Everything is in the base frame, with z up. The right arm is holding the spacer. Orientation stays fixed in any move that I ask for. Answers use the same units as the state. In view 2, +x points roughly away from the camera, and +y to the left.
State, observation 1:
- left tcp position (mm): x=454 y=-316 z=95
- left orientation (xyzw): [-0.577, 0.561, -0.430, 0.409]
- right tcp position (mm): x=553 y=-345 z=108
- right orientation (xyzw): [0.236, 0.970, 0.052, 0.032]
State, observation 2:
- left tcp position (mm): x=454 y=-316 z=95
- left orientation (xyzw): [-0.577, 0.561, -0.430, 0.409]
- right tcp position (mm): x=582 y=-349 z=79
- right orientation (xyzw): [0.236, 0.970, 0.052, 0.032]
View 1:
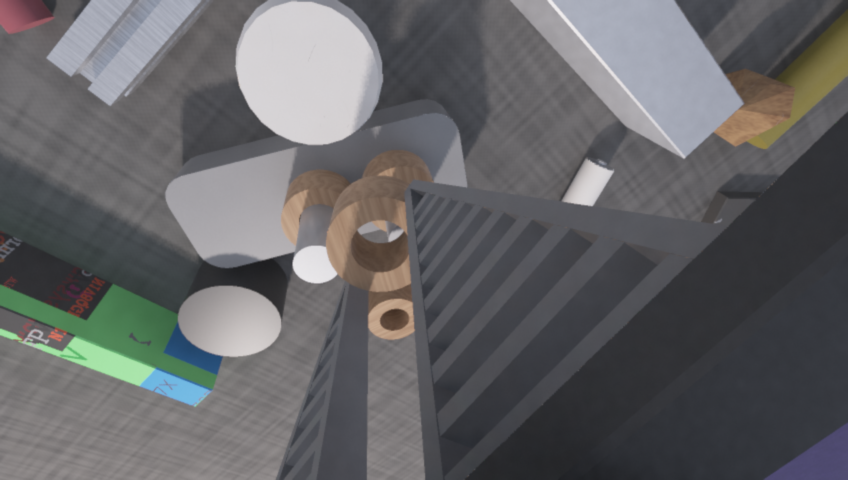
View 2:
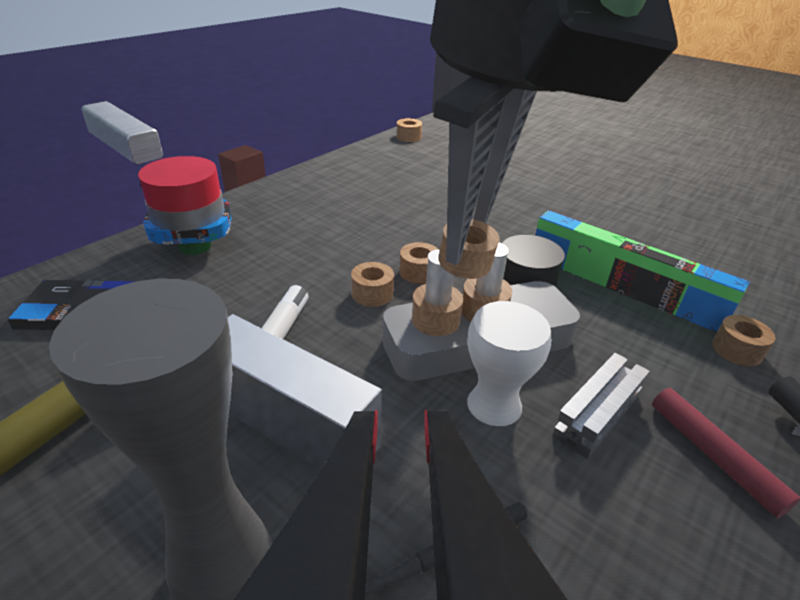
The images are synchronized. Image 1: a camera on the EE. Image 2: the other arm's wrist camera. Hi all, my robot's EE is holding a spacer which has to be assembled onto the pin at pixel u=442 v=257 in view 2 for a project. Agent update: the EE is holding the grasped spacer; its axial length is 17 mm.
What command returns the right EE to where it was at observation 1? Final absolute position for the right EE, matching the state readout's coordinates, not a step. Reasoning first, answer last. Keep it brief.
Now at x=582 y=-349 z=79
Move by x=-29 y=4 z=29
x: 582 - 29 = 553
y: -349 + 4 = -345
z: 79 + 29 = 108
Final answer: x=553 y=-345 z=108
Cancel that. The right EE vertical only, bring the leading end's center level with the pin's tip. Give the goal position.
x=582 y=-349 z=76
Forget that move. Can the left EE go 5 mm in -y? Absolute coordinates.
x=454 y=-321 z=95
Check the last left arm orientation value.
[-0.577, 0.561, -0.430, 0.409]
